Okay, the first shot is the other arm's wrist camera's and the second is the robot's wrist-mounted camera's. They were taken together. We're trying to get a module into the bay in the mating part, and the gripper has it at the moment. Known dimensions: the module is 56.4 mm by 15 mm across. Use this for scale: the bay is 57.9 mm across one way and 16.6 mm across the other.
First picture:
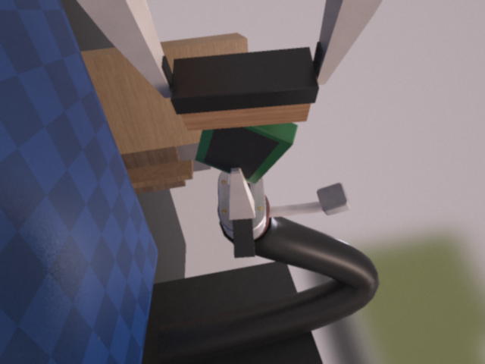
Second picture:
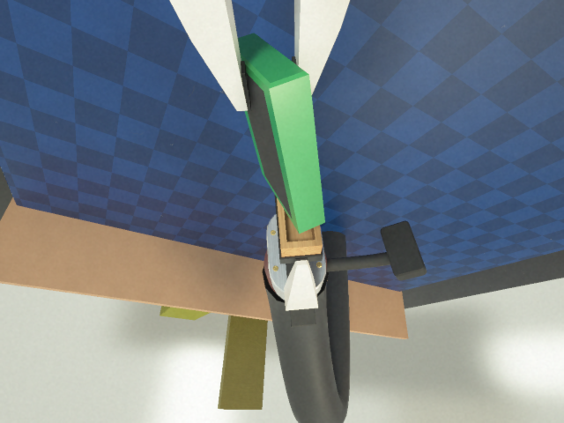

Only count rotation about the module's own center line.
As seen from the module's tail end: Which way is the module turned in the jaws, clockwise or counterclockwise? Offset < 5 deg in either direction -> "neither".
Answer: Counterclockwise
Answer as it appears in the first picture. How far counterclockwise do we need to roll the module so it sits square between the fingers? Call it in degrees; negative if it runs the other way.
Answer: +18.9
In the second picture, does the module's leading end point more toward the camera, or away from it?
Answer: Away
